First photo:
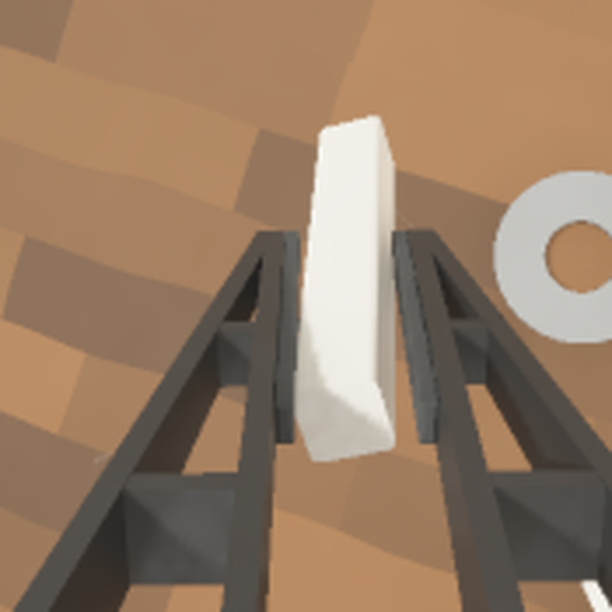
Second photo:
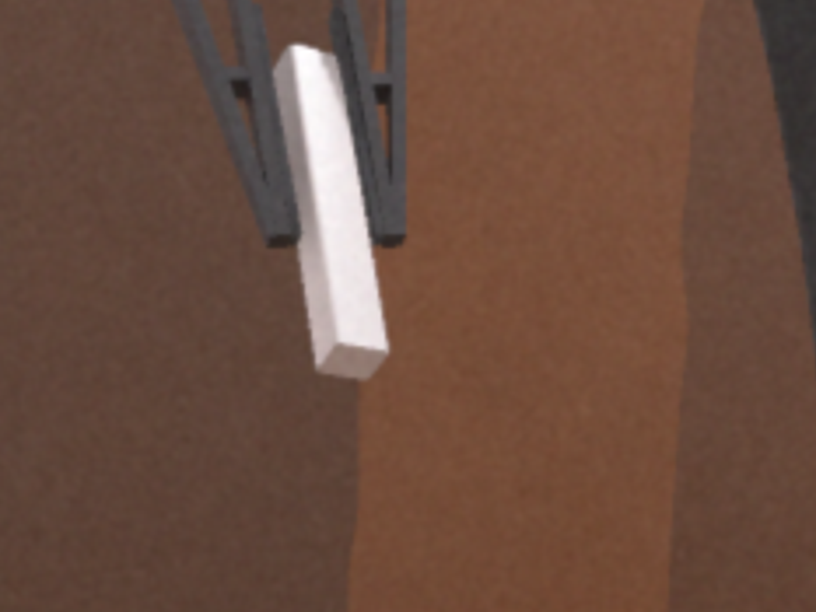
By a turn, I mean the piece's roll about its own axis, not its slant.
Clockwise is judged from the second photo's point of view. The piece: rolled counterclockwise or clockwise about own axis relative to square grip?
clockwise
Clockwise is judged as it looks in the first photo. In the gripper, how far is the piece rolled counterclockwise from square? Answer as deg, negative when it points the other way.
16
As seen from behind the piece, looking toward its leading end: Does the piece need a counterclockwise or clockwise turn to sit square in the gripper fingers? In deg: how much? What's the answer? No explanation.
clockwise, 16°
